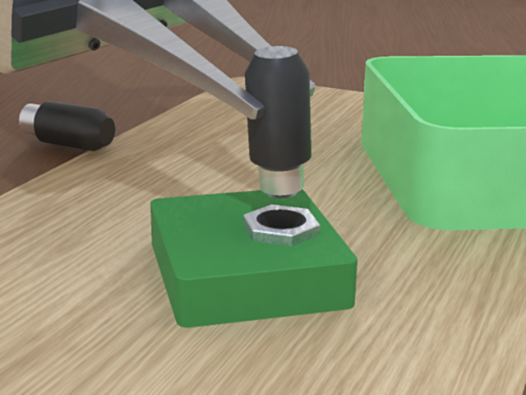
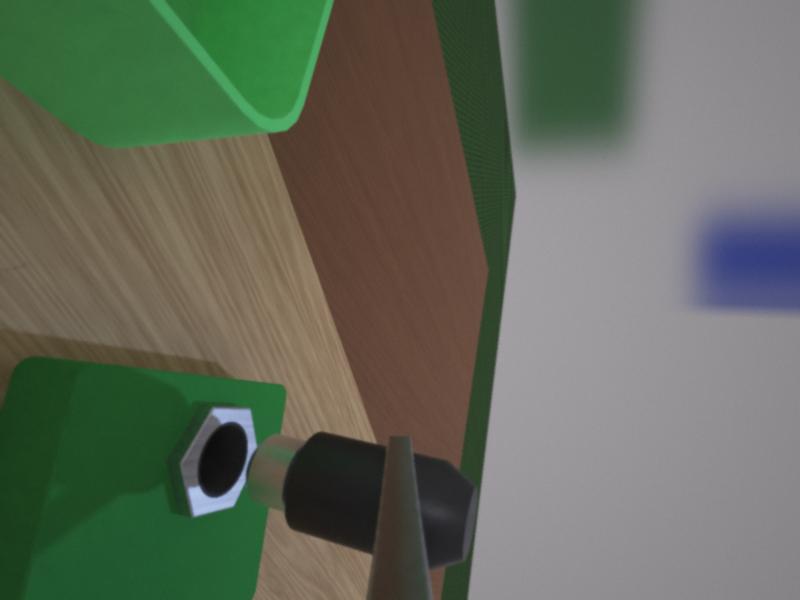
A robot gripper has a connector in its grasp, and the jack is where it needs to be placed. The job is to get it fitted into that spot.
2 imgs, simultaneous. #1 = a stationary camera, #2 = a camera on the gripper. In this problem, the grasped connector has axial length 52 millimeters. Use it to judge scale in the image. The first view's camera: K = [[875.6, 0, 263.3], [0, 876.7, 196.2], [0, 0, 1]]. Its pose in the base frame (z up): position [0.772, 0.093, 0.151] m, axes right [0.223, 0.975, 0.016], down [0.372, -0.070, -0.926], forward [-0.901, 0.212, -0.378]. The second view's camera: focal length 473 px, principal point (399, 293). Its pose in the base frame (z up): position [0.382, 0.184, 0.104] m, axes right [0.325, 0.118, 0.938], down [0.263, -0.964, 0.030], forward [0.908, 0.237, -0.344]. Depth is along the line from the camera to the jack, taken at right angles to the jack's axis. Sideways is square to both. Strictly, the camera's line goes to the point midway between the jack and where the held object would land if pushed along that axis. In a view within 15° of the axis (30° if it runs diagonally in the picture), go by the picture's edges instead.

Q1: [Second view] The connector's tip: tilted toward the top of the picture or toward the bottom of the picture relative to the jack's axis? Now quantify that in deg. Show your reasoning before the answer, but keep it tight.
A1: Tip at (260, 465)
50 mm back along its center line: (461, 520)
If it were straight, that would be at (462, 503)
The difference has a component of 17.2 px toward the bottom of the picture
At about 5.23 px/mm, that's 17.2 / 5.23 = 3.3 mm
Its rear end leans asin(3.3 / 50) = 4° that way, so its tip points toward the top of the picture
Answer: up, 4 degrees

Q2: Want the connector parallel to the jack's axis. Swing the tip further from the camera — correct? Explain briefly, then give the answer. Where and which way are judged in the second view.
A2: If it were straight, the connector would be seen about 57° from end-on
It's seen about 60° from end-on
Its rear end leans 60 - 57 = 3° further from the camera, so its tip points nearer to the camera
Answer: yes
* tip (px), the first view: (281, 191)
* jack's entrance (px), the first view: (281, 219)
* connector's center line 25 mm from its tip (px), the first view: (279, 126)
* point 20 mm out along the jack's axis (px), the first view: (282, 167)
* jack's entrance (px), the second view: (224, 458)
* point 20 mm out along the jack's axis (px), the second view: (292, 471)
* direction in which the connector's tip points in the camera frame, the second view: [-0.94, -0.11, 0.32]
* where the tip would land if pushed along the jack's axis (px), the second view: (224, 459)
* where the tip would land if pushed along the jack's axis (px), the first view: (281, 219)

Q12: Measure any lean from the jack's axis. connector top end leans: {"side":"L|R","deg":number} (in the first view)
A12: {"side":"L","deg":3}

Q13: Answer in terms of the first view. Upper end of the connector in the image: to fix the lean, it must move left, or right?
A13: right
